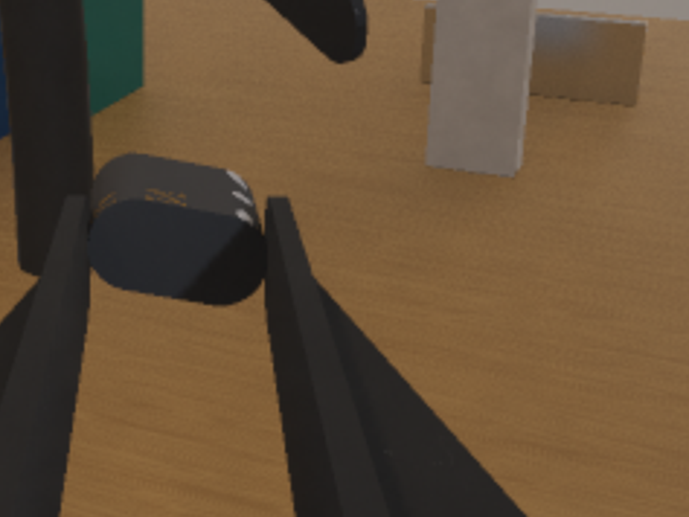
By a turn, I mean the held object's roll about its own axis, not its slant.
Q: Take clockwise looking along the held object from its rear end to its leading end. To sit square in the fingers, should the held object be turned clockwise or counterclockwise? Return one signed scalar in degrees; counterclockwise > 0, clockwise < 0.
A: +11.8
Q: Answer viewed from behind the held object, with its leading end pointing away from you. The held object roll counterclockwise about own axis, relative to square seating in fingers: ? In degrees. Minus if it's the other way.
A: -11.8
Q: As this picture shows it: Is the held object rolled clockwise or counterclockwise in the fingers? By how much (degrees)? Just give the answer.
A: 11.8 degrees clockwise
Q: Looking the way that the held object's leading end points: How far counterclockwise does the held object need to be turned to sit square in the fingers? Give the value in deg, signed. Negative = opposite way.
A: +11.8
